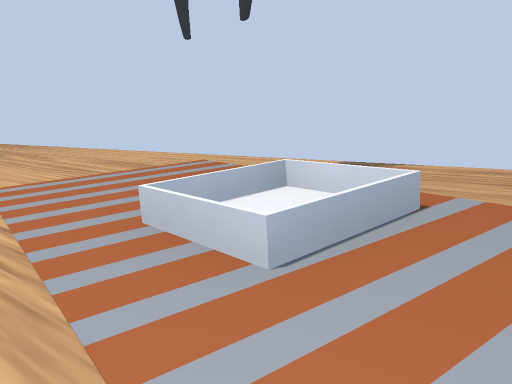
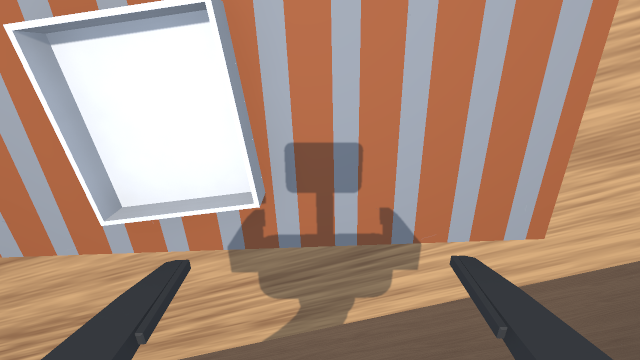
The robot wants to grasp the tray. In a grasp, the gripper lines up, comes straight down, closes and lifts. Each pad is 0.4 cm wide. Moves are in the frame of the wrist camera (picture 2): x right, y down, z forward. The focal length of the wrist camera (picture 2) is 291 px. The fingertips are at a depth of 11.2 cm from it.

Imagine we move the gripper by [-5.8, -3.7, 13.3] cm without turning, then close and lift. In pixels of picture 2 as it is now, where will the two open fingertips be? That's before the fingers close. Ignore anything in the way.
[191, 174] and [310, 172]

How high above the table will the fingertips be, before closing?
1.3 cm

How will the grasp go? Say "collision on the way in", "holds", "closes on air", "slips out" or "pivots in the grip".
holds

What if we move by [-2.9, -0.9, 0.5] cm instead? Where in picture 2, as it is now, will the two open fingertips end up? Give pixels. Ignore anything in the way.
[124, 238] and [372, 235]

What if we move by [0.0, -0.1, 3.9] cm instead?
[224, 240] and [416, 237]

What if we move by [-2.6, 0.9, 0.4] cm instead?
[131, 282] and [381, 279]

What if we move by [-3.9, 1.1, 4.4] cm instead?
[154, 260] and [341, 258]

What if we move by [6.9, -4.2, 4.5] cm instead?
[355, 162] and [540, 160]

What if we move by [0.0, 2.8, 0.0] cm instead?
[190, 336] and [449, 332]
